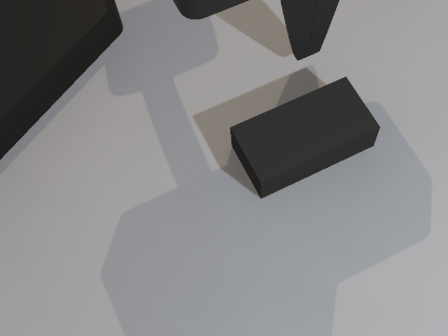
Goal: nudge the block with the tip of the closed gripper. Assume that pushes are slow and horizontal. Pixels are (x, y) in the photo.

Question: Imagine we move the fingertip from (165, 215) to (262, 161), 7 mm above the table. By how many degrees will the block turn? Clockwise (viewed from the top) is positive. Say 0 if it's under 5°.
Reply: 0
